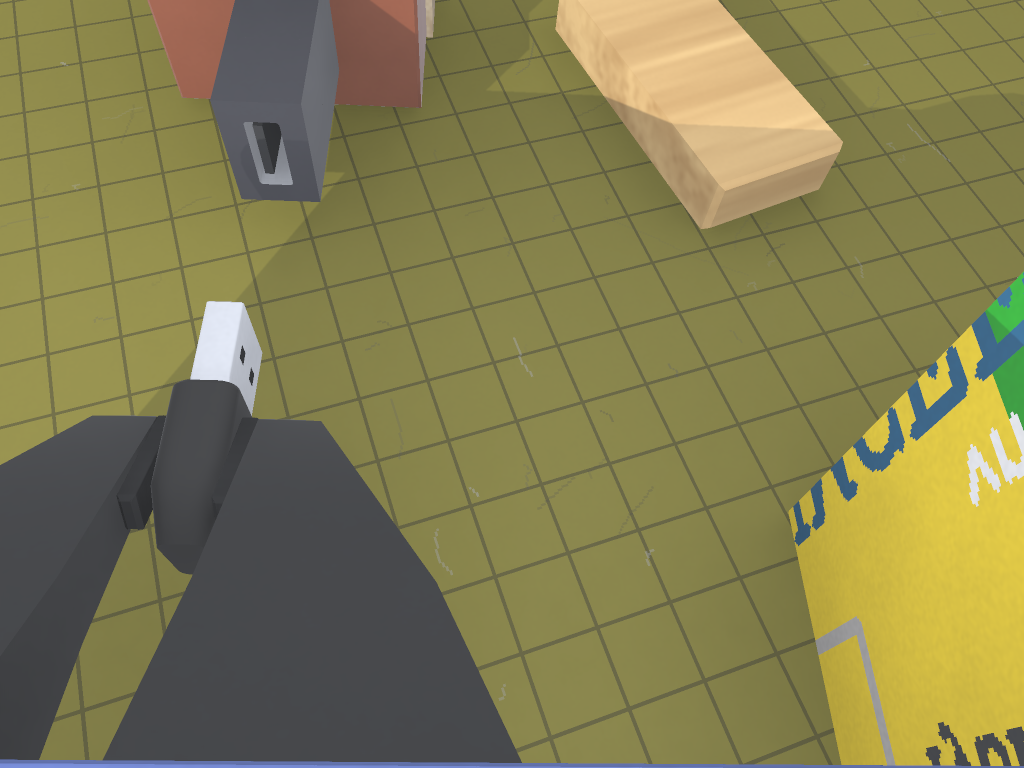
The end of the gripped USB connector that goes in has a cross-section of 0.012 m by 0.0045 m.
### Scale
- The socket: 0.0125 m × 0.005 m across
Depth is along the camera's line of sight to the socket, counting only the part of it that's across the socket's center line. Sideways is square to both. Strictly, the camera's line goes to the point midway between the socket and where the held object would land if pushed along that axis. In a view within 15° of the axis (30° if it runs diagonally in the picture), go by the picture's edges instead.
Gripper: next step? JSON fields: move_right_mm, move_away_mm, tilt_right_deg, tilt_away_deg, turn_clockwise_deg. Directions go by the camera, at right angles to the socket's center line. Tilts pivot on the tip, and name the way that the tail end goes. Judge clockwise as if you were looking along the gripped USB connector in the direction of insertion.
{"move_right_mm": 0.0, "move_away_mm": 0.2, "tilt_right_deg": 0, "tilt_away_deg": 0, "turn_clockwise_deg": 0}

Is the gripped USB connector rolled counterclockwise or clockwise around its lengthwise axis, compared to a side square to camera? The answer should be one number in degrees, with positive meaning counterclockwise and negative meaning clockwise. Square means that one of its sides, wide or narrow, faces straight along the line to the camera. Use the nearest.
+18
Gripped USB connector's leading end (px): (236, 327)
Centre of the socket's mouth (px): (269, 154)
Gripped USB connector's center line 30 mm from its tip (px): (192, 555)
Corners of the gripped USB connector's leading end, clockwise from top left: (206, 299), (243, 300), (263, 352), (229, 351)
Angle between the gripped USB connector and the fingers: 26 degrees
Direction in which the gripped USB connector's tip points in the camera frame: [0.00, -0.87, 0.50]
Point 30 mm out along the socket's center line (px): (236, 326)
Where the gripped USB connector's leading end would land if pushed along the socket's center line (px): (269, 153)
